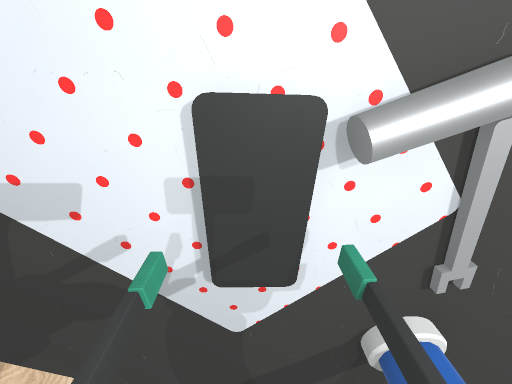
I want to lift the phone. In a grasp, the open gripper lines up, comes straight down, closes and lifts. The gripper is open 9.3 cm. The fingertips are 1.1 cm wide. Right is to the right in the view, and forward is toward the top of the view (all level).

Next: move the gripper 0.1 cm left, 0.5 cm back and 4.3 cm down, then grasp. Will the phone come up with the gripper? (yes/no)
yes

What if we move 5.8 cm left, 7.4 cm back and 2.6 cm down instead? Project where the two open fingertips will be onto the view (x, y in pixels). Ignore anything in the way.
[126, 302] and [239, 297]

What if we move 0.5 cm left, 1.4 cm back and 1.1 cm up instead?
[153, 297] and [331, 289]

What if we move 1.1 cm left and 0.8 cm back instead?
[148, 271] and [316, 265]

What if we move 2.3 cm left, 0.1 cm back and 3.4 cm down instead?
[150, 223] and [285, 218]

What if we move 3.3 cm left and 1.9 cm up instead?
[73, 297] and [284, 289]
